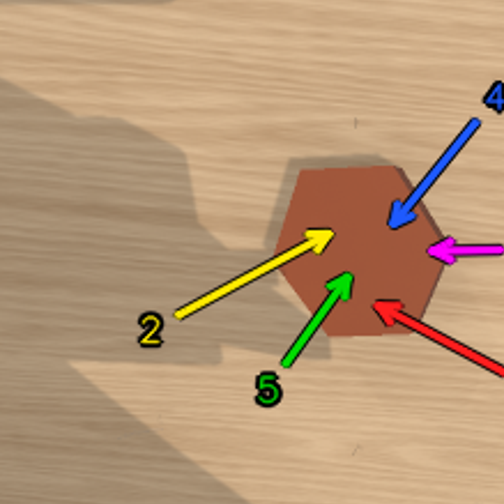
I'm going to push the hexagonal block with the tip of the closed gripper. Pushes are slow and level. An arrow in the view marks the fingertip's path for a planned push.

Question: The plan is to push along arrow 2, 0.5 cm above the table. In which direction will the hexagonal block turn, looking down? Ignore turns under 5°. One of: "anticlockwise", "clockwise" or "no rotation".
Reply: clockwise
